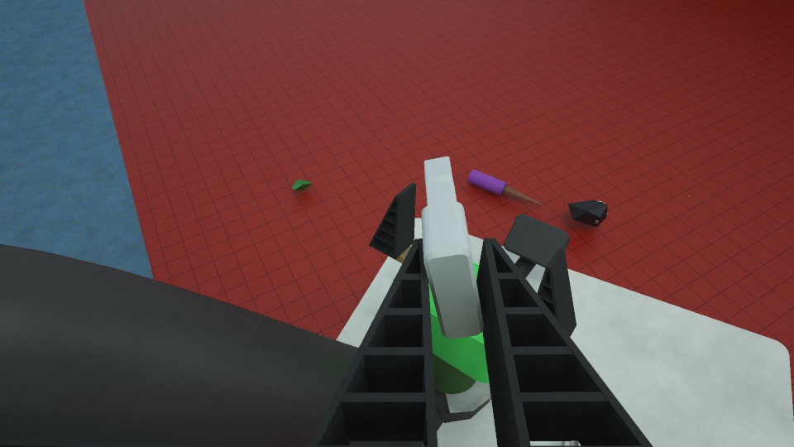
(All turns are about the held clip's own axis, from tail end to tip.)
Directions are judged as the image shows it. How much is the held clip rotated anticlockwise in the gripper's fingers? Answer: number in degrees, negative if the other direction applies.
12
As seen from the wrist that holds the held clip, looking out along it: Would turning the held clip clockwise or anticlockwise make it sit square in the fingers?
Clockwise
